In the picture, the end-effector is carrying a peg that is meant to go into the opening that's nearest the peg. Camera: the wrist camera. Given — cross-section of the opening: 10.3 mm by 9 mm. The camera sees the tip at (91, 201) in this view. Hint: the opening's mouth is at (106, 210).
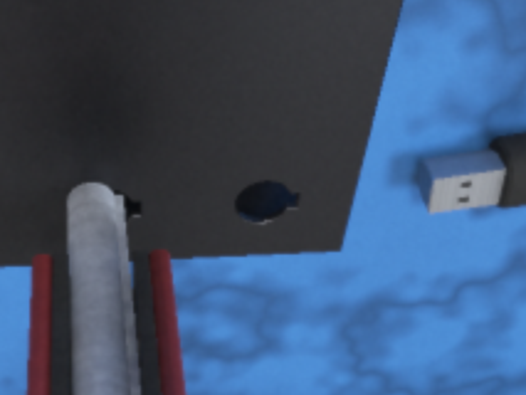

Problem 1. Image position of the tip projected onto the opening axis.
(106, 211)
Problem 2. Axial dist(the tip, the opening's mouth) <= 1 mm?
Yes
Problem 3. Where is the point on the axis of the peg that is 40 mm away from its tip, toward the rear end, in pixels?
(101, 392)
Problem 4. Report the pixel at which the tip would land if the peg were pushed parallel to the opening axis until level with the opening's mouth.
(91, 200)
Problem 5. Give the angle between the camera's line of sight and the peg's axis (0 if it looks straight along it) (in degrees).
40°
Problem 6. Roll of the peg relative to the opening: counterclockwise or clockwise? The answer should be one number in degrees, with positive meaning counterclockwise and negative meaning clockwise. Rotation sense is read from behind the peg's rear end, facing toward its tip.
0
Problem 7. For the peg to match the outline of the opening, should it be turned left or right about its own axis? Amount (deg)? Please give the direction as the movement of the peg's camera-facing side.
0°
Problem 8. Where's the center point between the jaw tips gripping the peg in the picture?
(101, 278)
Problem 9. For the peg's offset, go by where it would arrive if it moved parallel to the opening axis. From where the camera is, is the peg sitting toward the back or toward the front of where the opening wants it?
front
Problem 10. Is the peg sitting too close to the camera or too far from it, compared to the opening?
Too close
